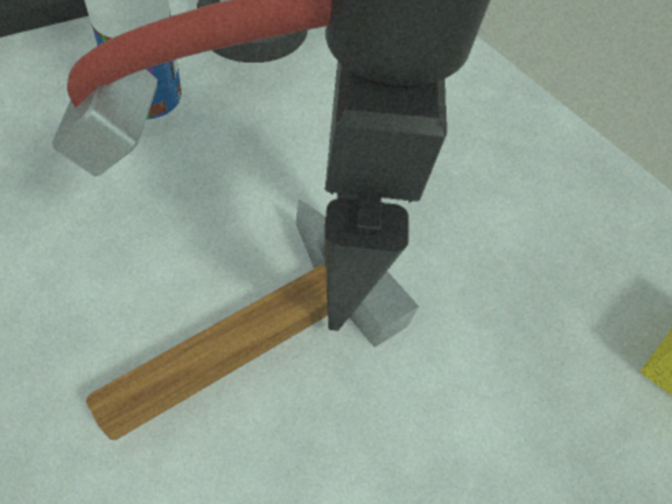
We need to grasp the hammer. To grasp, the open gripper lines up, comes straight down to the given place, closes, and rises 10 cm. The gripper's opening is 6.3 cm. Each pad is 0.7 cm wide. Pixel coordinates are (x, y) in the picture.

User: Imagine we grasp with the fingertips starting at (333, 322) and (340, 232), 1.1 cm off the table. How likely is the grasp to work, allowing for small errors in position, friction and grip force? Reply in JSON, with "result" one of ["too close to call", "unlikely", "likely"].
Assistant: {"result": "too close to call"}
